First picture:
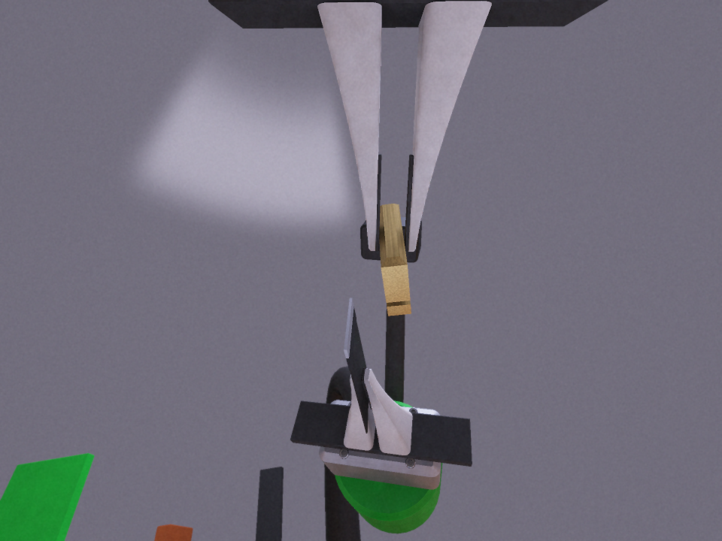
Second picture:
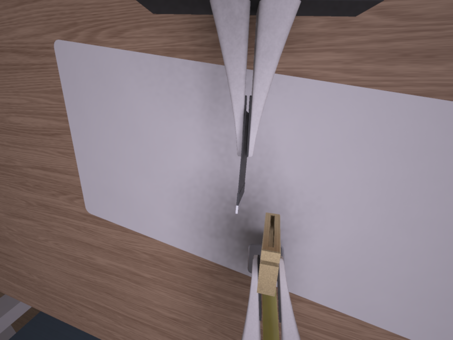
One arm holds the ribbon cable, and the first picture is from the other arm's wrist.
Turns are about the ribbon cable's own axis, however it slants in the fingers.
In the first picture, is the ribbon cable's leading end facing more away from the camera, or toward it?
Toward
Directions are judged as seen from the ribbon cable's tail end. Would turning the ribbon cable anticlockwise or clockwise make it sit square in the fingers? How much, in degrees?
8° anticlockwise
